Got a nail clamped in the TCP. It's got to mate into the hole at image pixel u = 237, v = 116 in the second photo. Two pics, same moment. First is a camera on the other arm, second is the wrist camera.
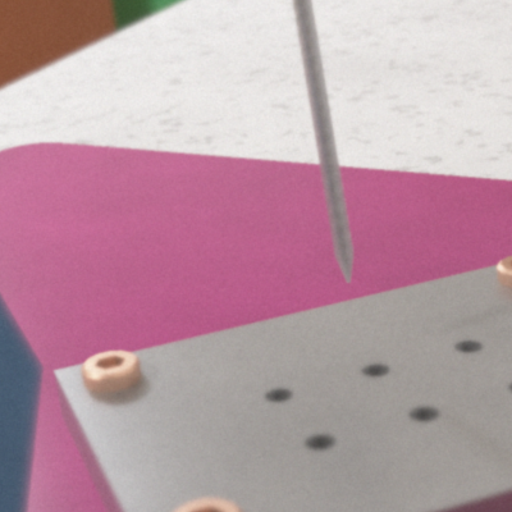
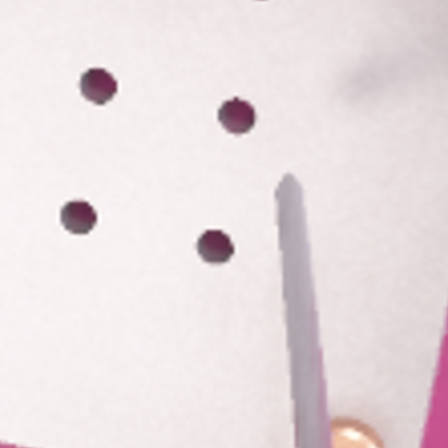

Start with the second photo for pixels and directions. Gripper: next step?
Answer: Swing the nail's back end 15.5 degrees to the left and 4.3 degrees toward the top of the picture, pivoting on its tip. Shift the nail 5.7 mm to the left and 1.3 mm toward the top of the picture. Then slide it straight in.
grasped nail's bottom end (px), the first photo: [348, 282]
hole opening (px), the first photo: [375, 370]
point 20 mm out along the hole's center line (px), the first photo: [363, 190]
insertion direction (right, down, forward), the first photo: [0.11, 0.92, 0.37]
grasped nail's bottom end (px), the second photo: [287, 173]
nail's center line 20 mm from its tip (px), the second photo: [301, 317]
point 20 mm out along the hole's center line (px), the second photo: [157, 221]
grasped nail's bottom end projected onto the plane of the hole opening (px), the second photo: [311, 134]
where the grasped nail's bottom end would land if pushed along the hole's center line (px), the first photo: [354, 349]
